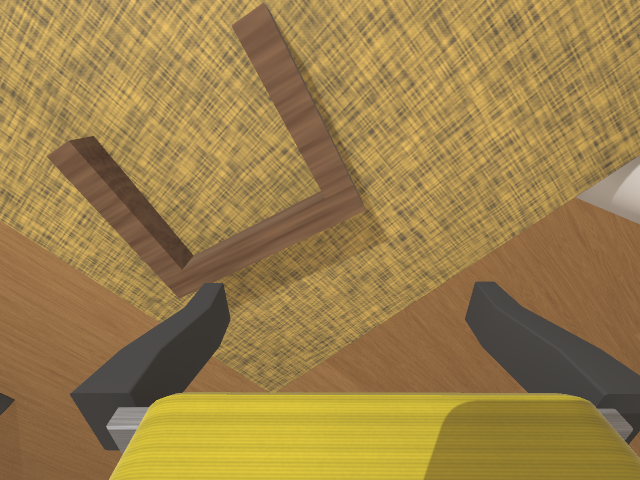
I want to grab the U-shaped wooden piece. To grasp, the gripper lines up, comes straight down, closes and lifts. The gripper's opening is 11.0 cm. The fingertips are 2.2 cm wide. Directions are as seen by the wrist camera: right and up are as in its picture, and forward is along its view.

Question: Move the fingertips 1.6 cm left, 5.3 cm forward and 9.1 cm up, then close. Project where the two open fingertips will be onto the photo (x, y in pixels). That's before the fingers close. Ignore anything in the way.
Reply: [228, 142] and [400, 140]

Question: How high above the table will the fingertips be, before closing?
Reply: 1.4 cm

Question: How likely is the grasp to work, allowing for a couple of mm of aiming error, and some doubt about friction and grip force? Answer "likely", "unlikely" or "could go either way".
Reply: likely

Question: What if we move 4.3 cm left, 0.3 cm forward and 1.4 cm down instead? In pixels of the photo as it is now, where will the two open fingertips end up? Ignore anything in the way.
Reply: [136, 329] and [372, 329]

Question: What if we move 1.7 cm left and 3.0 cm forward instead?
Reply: [213, 290] and [411, 290]
